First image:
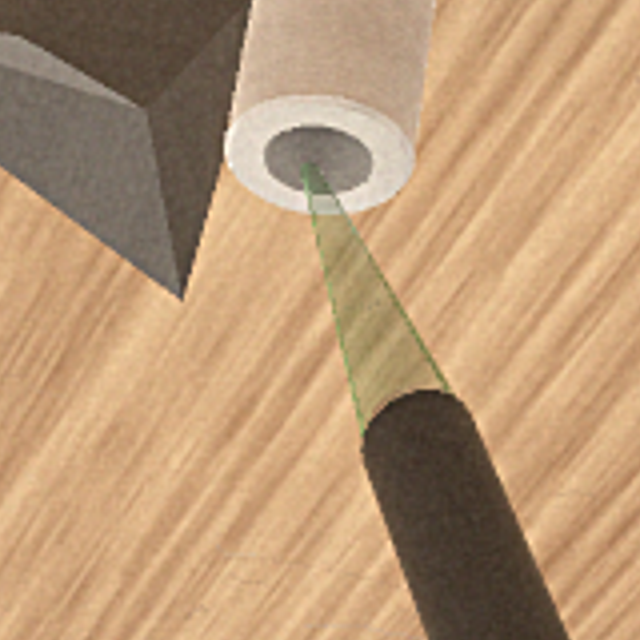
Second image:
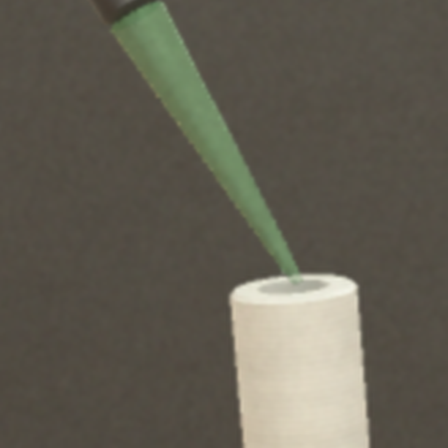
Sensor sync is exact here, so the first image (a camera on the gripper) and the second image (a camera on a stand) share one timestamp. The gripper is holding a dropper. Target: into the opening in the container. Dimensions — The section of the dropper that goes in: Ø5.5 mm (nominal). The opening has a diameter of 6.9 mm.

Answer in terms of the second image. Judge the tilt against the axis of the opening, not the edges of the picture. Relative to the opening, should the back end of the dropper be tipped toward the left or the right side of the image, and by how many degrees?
Toward the right side, 26 degrees

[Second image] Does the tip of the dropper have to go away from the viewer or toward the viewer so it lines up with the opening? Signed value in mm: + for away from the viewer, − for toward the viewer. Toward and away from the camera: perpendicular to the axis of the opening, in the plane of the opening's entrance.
0

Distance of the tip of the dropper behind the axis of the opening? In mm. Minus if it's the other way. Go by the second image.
0

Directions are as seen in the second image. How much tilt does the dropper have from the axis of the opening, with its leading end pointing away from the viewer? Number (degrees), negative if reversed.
-15

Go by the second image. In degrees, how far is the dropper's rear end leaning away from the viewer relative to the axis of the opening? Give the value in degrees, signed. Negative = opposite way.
+15
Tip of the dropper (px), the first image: x=309, y=169
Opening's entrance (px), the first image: x=318, y=160
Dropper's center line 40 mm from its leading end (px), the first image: x=462, y=551
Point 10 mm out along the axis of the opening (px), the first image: x=296, y=294
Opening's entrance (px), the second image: x=293, y=286
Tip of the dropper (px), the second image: x=298, y=282
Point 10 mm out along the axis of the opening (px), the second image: x=284, y=182
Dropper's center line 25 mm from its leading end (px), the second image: x=160, y=54
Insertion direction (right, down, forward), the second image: [0.05, 0.98, 0.21]
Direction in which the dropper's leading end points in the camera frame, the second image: [0.51, 0.86, 0.02]
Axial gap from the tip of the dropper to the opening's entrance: 0 mm
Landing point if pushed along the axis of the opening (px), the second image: x=298, y=287
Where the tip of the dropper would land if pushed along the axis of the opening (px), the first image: x=310, y=164
